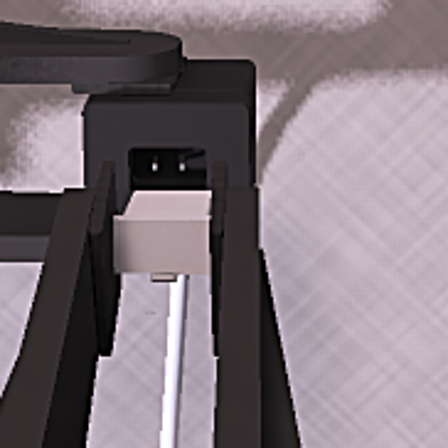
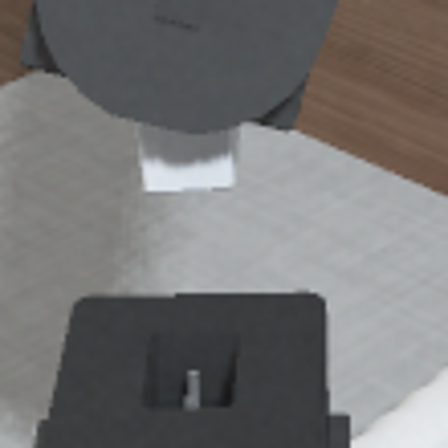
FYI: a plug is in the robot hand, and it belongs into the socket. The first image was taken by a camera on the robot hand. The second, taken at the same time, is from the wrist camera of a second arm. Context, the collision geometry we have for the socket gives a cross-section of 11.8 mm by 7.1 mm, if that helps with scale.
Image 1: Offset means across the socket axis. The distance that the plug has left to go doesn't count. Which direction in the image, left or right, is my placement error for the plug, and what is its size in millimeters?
Right, 2 mm
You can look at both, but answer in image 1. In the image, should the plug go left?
Yes
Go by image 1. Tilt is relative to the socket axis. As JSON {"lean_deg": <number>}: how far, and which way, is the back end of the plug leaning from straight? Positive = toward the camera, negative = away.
{"lean_deg": 3}
